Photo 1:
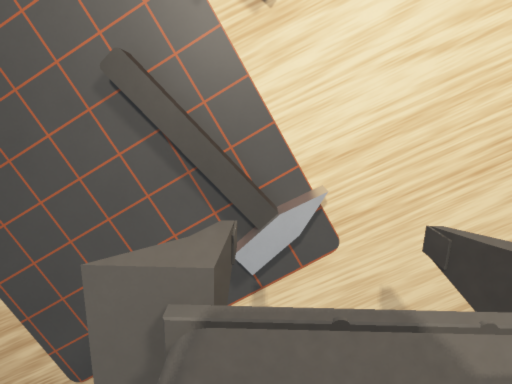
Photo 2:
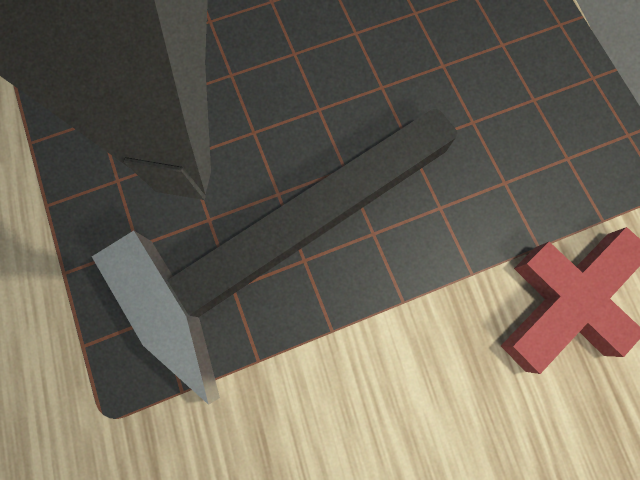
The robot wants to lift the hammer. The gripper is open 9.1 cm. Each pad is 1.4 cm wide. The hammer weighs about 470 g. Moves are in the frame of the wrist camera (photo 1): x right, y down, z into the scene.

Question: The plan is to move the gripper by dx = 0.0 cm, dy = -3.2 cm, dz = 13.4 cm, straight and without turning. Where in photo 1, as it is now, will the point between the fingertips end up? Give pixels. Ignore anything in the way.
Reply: (296, 180)

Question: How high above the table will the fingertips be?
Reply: 0.8 cm

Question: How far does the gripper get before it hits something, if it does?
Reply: About 12.7 cm
